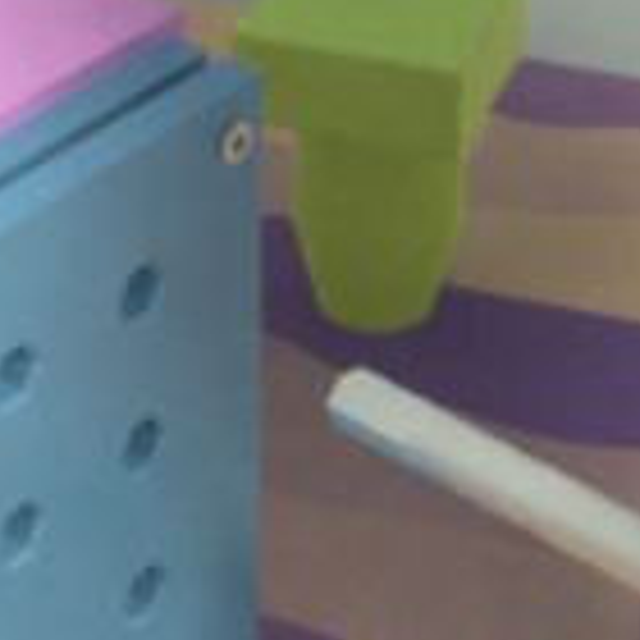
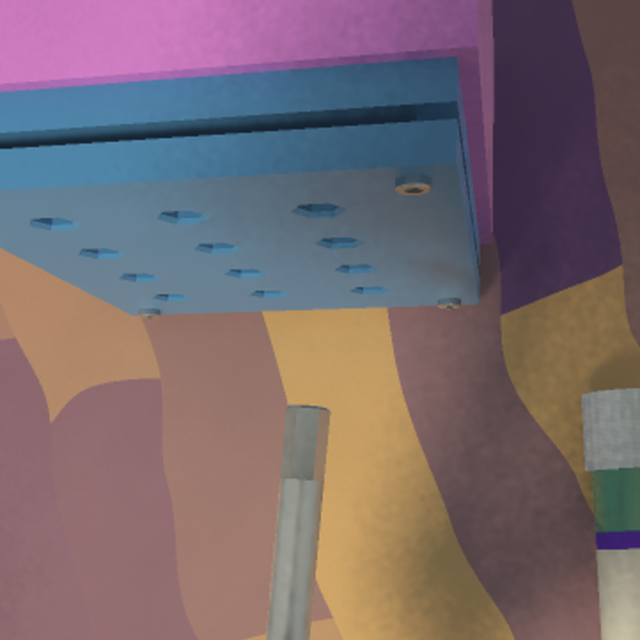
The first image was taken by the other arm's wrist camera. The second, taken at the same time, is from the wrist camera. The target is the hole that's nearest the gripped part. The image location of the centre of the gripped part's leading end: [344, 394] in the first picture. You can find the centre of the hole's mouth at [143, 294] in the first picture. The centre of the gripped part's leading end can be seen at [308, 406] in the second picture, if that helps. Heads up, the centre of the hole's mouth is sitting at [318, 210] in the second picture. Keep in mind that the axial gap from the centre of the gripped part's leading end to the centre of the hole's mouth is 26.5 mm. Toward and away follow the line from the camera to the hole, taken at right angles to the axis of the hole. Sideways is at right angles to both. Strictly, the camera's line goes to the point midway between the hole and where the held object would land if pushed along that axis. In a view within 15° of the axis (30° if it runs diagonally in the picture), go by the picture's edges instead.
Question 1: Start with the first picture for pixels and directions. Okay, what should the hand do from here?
Swing the gripped part's back end 3° toward the top of the picture and 4° to the far side, pivoting on its tip. Turn it 10° counterclockwise, as seen from its back end. Move the gripped part 1 mm toward the top of the picture and 1 mm to the far side. Then slide it straight in.
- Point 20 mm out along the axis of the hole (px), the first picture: [299, 365]
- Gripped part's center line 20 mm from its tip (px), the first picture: [505, 481]
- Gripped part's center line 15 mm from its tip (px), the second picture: [298, 516]
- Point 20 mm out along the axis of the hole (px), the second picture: [318, 358]
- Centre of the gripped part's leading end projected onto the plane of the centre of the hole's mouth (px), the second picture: [309, 211]
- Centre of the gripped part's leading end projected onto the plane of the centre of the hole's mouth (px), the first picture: [135, 299]
